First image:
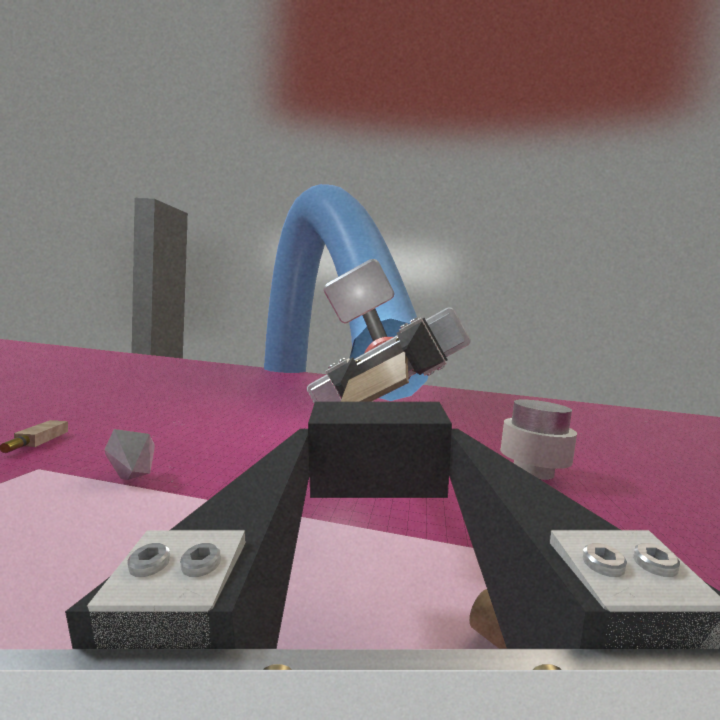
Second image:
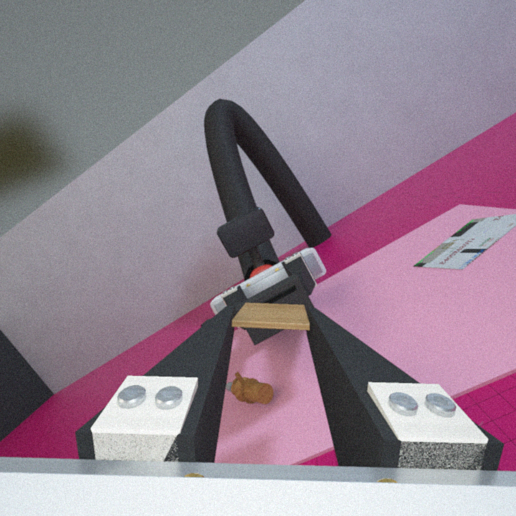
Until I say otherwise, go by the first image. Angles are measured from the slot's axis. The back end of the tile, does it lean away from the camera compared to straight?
No

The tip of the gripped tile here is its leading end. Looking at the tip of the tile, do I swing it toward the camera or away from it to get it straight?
Toward

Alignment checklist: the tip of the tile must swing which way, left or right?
right

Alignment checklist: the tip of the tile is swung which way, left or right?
left
